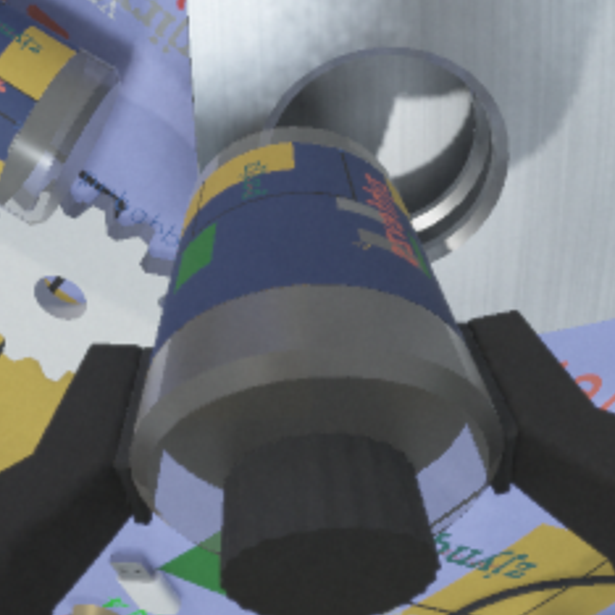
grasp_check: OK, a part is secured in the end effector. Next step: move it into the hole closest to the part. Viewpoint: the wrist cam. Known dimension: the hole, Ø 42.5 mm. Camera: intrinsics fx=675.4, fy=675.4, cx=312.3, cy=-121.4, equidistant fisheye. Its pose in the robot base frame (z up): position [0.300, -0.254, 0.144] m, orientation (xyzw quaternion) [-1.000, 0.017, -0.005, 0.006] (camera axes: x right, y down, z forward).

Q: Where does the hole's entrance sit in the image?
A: [384, 169]
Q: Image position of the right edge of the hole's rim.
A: [498, 151]
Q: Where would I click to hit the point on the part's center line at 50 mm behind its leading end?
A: [311, 406]
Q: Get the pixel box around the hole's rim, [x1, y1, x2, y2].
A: [267, 58, 498, 266]
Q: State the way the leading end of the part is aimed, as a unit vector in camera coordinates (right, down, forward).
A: [-0.06, 0.02, 1.00]
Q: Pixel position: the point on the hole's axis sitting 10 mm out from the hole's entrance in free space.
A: [391, 192]
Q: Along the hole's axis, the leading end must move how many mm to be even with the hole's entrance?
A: 3 mm
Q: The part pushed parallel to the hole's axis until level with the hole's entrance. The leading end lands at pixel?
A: [294, 212]
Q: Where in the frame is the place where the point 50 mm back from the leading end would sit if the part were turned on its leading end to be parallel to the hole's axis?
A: [288, 407]
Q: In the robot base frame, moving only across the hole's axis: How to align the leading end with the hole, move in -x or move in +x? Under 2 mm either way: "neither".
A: +x
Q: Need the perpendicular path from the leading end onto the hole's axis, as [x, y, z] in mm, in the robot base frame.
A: [16.5, 8.2, 0.0]
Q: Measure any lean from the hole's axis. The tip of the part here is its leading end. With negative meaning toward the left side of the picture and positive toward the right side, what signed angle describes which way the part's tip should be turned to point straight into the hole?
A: +3°
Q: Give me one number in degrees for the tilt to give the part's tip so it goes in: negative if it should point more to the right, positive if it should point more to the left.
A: -3°
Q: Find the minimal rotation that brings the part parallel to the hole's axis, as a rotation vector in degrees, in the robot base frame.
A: [0, -3, 0]
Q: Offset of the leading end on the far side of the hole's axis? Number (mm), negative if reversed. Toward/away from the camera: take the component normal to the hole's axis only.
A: +7
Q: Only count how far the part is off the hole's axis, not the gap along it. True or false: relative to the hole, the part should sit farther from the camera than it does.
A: False
